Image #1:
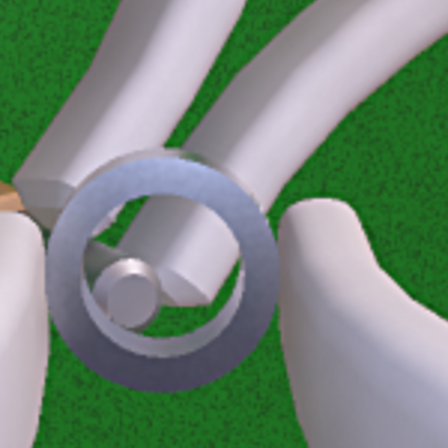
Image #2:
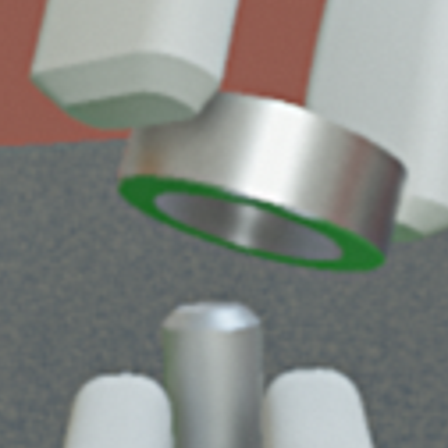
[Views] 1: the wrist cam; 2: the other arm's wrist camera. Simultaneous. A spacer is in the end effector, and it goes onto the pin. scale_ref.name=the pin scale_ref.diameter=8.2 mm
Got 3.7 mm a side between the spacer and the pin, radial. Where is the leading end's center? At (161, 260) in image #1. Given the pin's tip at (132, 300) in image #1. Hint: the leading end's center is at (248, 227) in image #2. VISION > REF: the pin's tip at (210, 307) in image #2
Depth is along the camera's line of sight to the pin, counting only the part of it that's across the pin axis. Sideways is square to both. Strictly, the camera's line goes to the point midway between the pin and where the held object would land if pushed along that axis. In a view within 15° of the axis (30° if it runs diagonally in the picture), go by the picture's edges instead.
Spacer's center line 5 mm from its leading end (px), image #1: (162, 270)
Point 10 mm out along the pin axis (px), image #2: (205, 187)
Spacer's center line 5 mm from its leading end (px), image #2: (265, 169)
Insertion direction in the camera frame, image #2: [0.04, 1.00, 0.07]
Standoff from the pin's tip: 6.8 mm
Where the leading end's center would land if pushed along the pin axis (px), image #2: (251, 312)
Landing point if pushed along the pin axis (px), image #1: (134, 248)
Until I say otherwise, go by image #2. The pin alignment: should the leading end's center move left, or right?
Left
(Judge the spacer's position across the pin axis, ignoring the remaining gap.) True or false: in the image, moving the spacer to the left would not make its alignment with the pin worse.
True
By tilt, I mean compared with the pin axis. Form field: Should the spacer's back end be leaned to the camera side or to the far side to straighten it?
The back end should be leaned 16° to the camera side.
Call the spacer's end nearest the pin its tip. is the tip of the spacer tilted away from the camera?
no
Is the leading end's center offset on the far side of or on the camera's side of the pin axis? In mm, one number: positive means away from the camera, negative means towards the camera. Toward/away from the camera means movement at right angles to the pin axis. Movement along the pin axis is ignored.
-4.3
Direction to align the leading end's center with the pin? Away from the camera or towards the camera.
Away
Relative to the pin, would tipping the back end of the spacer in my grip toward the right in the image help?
No
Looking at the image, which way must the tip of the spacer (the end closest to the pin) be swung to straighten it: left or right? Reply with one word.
right
